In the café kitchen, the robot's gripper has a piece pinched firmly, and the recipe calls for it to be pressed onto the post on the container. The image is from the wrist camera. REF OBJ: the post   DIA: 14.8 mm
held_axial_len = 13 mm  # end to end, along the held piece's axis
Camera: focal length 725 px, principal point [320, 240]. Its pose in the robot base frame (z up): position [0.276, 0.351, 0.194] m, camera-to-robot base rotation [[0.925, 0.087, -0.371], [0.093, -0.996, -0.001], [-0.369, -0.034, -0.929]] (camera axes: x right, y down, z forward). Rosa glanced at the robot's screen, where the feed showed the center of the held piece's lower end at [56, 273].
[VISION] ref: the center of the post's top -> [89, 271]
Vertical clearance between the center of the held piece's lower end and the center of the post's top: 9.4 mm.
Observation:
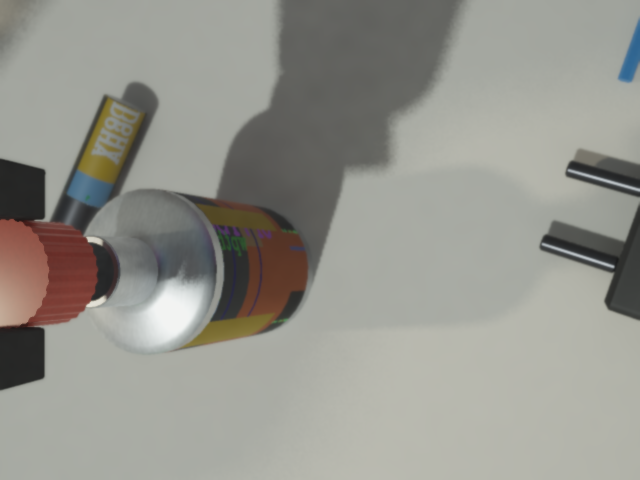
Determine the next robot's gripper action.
It's lined up and straight, so guide it straight on.
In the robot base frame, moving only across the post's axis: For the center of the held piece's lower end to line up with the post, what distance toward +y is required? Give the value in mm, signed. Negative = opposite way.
0.2
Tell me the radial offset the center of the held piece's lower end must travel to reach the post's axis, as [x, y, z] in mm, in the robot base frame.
[0.0, 0.2, 0.0]
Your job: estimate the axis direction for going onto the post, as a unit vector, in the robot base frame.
[0.00, 0.00, -1.00]
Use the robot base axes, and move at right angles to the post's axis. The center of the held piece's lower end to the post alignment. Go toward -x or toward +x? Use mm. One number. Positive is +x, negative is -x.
0.0
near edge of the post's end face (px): [119, 271]
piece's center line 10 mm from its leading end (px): [16, 273]
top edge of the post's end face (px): [89, 235]
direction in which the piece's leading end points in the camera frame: [0.37, 0.03, 0.93]
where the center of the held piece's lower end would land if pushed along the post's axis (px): [89, 272]
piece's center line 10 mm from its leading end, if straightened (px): [16, 273]
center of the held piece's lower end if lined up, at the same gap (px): [56, 272]
